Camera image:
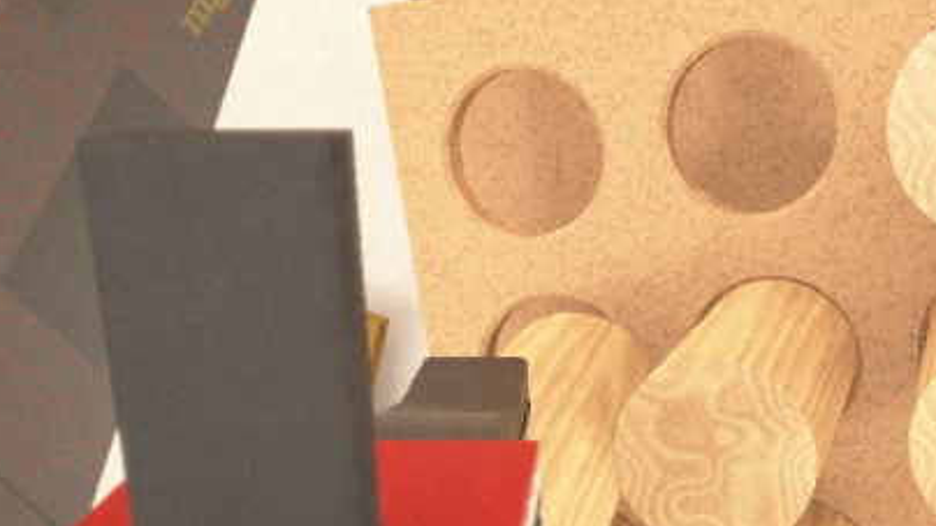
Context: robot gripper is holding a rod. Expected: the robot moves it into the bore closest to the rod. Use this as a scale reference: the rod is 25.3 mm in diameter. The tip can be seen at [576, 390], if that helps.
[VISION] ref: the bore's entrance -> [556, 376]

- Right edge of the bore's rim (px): [632, 382]
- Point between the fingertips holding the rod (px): [483, 512]
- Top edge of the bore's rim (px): [554, 299]
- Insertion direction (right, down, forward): [0.26, -0.30, 0.92]
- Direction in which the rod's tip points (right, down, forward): [0.14, -0.33, 0.93]
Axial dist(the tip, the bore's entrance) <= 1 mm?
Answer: No
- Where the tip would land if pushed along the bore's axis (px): [589, 378]
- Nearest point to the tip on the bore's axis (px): [542, 388]
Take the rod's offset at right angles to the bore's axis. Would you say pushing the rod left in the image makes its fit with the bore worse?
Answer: No
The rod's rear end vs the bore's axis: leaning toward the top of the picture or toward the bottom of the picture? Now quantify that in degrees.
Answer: Down, 1°
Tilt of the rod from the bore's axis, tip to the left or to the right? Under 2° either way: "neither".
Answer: Left
